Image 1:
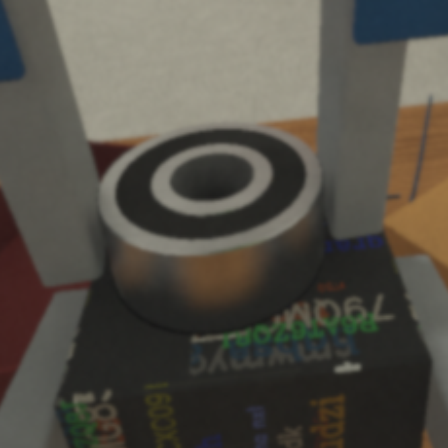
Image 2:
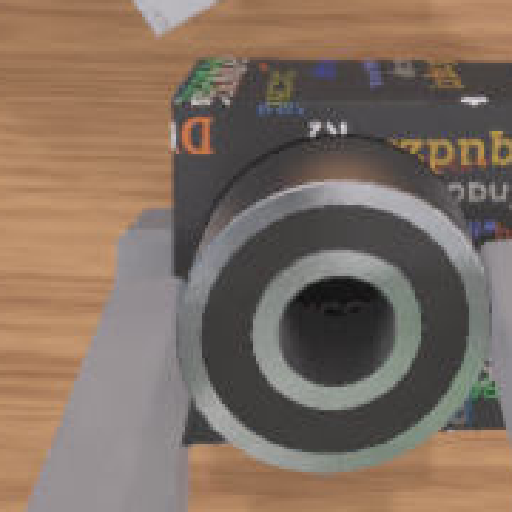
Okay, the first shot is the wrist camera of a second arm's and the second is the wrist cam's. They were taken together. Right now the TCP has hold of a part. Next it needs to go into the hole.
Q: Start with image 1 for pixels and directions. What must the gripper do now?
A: It's lined up and straight, so guide it straight in.
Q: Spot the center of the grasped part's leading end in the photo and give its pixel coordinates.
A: (220, 246)
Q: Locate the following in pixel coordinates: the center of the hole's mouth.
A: (220, 249)
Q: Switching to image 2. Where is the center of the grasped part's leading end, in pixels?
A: (337, 267)
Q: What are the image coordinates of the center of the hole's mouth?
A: (336, 264)
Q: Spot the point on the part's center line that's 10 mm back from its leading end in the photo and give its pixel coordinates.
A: (337, 302)
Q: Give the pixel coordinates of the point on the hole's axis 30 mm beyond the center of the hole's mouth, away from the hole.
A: (337, 387)
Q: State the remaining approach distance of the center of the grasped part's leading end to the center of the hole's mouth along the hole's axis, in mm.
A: 1 mm
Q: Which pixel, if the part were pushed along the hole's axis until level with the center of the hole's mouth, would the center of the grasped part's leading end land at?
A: (337, 265)
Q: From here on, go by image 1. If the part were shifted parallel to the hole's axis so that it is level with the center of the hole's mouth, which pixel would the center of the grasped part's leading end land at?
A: (221, 249)
